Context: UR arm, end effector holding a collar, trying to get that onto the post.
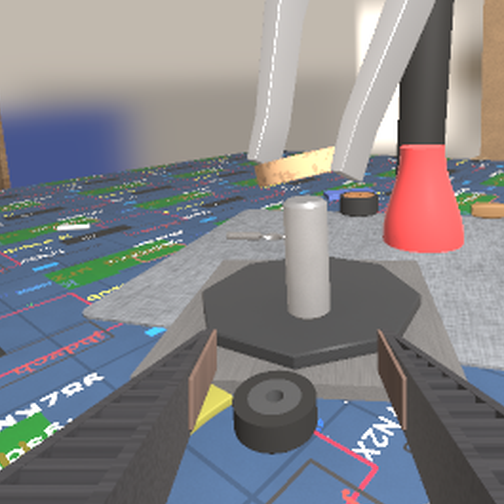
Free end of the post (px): (304, 199)
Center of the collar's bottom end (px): (304, 176)
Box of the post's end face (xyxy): [286, 195, 322, 203]
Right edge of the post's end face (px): (322, 198)
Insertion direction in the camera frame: [0.04, 0.99, 0.15]
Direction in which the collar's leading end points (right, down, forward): [0.23, 0.97, 0.00]
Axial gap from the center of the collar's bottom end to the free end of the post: 11.0 mm
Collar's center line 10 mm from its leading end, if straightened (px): (303, 155)
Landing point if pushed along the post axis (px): (305, 199)
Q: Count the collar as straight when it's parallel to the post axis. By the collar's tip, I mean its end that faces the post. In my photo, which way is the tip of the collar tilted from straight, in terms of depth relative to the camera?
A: Toward the camera
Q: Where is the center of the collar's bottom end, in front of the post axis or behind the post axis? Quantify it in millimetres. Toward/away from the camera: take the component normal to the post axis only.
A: Unclear from this view: probably between 12.0 mm in front and 5.0 mm behind. A closer look or another angle would help.
